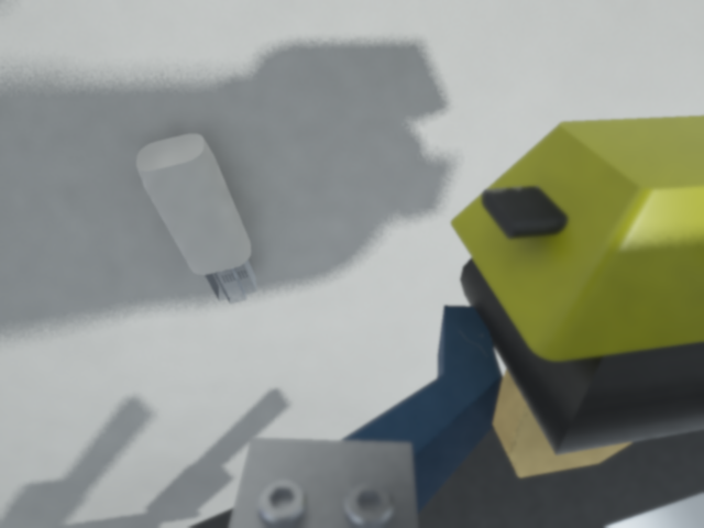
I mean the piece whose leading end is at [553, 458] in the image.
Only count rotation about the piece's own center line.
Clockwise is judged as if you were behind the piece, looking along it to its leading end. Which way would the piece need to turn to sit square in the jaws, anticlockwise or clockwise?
Clockwise

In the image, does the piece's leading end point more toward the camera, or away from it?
Away

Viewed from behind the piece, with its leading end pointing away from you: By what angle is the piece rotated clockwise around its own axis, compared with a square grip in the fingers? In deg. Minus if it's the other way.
-13.5

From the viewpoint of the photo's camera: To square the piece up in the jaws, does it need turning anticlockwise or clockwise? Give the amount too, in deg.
Clockwise, 13.5°

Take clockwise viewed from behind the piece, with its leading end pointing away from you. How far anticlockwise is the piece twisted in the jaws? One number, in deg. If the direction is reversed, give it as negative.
13.5
